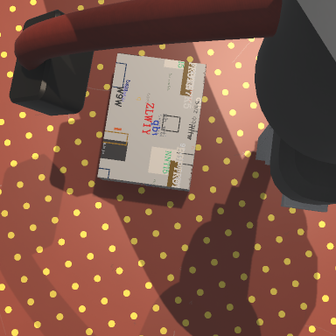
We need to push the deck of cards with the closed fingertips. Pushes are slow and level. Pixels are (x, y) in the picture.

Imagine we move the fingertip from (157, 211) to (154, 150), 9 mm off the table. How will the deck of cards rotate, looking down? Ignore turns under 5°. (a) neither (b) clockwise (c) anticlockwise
a
